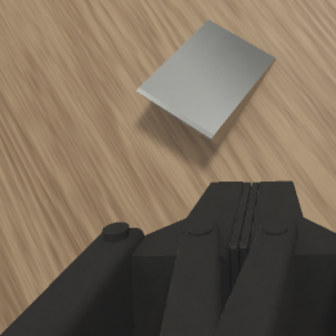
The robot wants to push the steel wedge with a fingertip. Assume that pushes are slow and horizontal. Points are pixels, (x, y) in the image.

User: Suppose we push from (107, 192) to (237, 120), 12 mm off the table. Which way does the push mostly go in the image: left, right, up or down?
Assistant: right

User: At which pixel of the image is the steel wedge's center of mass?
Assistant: (203, 87)

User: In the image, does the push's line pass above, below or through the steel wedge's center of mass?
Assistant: Below it

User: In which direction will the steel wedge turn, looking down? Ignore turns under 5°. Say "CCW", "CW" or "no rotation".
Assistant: CCW
